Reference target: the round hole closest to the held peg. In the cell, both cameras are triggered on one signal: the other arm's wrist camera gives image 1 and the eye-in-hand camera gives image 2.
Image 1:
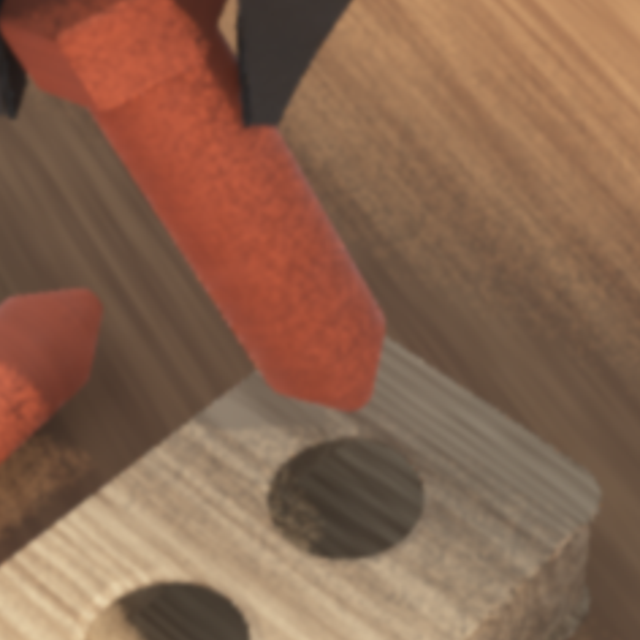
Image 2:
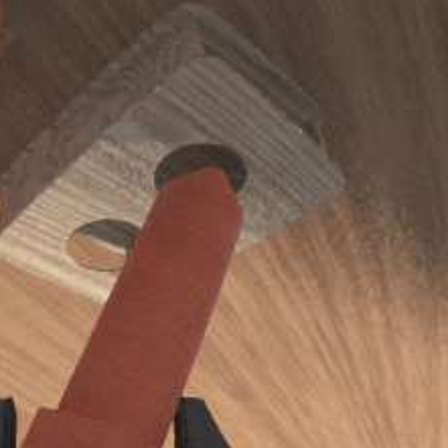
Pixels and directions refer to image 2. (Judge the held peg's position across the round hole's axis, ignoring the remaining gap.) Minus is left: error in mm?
3 mm
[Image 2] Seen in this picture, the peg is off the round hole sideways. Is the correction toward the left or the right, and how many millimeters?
Toward the left, 3 mm
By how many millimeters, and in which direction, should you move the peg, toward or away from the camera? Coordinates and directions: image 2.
9 mm away from the camera
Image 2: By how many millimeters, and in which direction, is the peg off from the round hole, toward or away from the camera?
9 mm toward the camera
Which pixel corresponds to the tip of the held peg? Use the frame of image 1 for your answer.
(354, 396)
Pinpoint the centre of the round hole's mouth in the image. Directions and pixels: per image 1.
(346, 492)
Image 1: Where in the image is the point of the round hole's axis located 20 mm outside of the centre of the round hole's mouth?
(343, 396)
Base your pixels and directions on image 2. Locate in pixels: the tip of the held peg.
(214, 176)
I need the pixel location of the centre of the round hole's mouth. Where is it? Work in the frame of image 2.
(201, 179)
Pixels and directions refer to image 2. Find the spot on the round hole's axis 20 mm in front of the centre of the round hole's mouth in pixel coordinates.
(210, 243)
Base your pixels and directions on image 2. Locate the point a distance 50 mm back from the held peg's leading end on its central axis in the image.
(135, 365)
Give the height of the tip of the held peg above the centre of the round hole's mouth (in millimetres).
9 mm
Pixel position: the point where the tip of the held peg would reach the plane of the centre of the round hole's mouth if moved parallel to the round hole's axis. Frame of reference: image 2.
(209, 149)
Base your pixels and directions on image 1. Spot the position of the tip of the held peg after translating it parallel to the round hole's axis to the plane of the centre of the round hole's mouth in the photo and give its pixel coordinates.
(355, 439)
